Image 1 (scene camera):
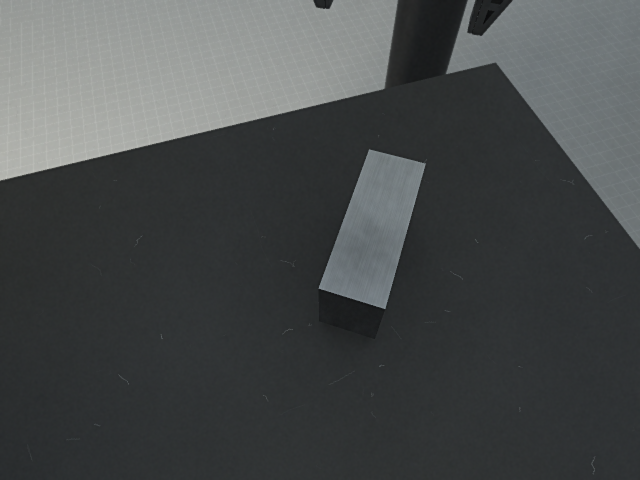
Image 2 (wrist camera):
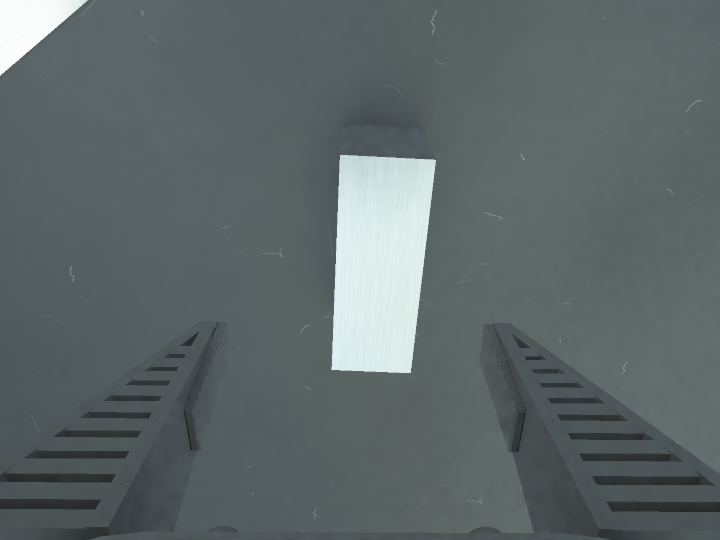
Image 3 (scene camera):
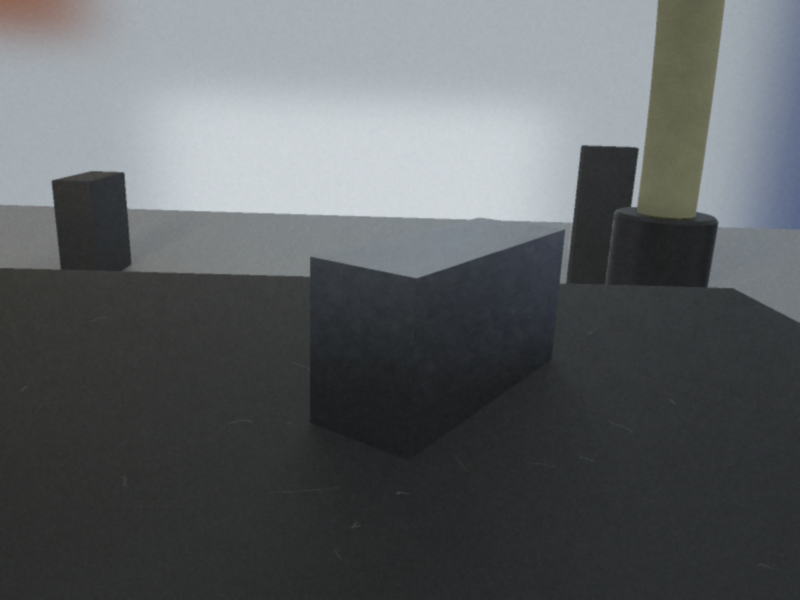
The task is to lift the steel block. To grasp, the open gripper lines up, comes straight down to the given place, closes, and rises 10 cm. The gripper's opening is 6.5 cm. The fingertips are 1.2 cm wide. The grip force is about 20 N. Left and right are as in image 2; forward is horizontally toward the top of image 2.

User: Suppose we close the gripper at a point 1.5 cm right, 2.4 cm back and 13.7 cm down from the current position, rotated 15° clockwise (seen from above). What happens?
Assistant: It swings in the fingers, since they grip too far from its center of mass.
